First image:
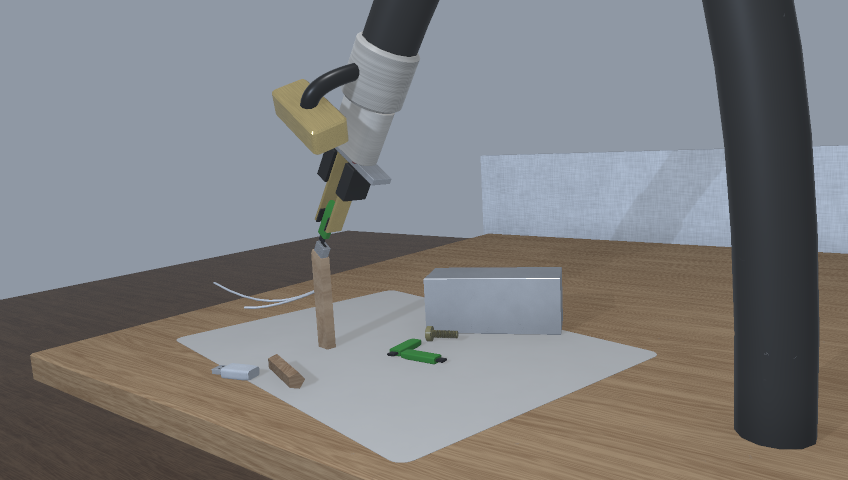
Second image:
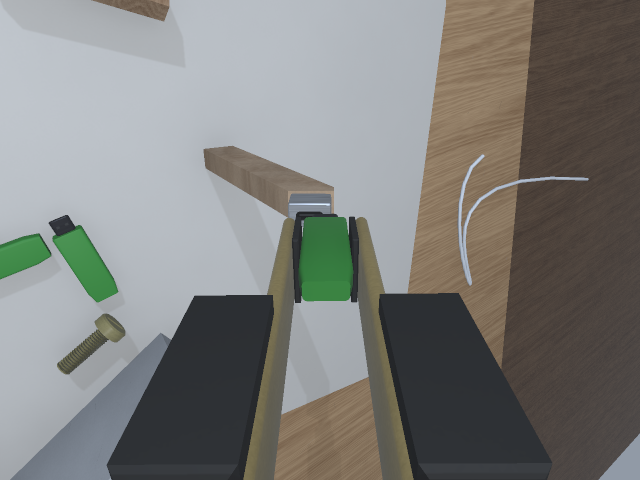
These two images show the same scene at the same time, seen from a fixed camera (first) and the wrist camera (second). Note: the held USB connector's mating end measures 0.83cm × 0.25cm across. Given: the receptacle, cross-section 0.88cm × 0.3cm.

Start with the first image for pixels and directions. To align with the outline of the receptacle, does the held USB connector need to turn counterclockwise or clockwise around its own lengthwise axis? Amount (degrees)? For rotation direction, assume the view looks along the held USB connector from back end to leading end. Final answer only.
Clockwise, 1°

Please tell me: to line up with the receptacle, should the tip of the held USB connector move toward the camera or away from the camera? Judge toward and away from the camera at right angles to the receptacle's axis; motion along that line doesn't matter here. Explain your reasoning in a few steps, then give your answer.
The first image: leading end at (321, 241), receptacle at (323, 244)
The second image: leading end at (325, 217), receptacle at (309, 215)
Let g be the gap along the axis, d the offset away from the first image's camera, and s the offset to the right in the first image
s ≈ -3.1 mm
In the first image it looks 2.5 mm out along the axis: 0.81 g + 0.58 d = 2.5
In the second image it looks 5.0 mm across the axis (right is positive): 0.83 d - 0.56 s = 5.0
Solving: g = 0.3 mm, d = 3.9 mm
=> Toward

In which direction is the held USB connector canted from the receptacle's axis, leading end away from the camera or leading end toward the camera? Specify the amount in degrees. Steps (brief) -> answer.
Leading end at (321, 241)
30 mm back along its center line: (330, 215)
If it were straight, that would be at (329, 216)
The difference has a component of 0.5 px away from the camera
At about 0.59 px/mm, that's 0.5 / 0.59 = 0.8 mm
Its back end leans asin(0.8 / 30) = 2° that way, so its leading end points toward the camera
=> Toward, 2°

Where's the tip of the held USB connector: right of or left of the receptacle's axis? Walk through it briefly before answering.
Leading end at (321, 241), receptacle at (323, 244)
Gap along the axis ≈ 0.2 mm
Pushed straight in, it lands at (321, 241)
Its miss has a component of 3.2 px left
Scale that way ≈ 1.06 px/mm
Offset = 3.2 / 1.06 = 3.0 mm
=> Left

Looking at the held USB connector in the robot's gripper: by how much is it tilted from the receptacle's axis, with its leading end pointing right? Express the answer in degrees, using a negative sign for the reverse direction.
-1
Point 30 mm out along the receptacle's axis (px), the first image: (331, 219)
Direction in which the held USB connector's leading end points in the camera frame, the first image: [-0.34, 0.79, 0.51]
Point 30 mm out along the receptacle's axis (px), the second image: (304, 256)
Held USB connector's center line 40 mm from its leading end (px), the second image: (325, 281)
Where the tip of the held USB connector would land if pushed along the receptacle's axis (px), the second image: (325, 216)
